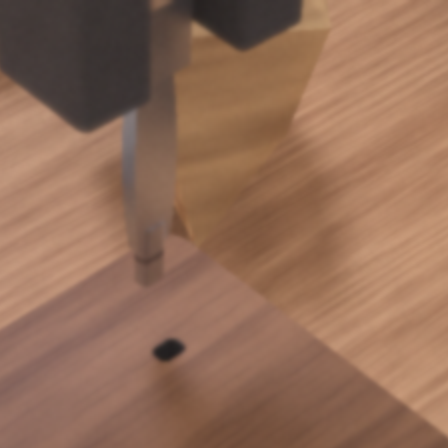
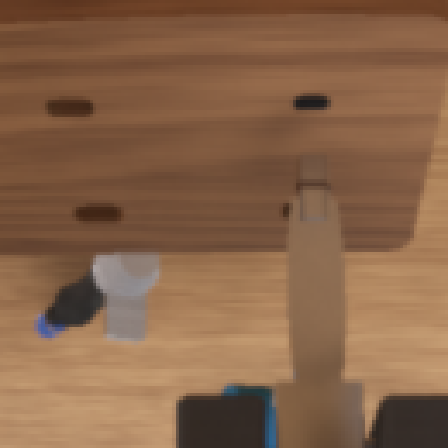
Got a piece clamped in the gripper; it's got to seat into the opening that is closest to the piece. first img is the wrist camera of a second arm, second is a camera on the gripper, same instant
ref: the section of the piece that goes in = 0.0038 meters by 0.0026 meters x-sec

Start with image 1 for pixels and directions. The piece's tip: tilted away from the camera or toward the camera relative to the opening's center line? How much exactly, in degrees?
0°

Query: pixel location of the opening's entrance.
[168, 349]

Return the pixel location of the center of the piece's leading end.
[148, 277]

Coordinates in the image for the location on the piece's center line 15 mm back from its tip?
[149, 178]

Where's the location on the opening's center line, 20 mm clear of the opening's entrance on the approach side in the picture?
[171, 229]

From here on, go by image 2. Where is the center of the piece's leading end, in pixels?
[312, 158]

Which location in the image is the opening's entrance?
[311, 103]

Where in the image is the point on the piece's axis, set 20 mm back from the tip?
[316, 316]

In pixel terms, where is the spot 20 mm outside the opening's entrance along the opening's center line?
[316, 247]

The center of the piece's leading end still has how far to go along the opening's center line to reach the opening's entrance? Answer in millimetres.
10 mm

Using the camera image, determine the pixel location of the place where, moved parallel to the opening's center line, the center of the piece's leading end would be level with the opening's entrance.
[310, 86]

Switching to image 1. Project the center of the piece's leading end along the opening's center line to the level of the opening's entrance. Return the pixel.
[148, 335]
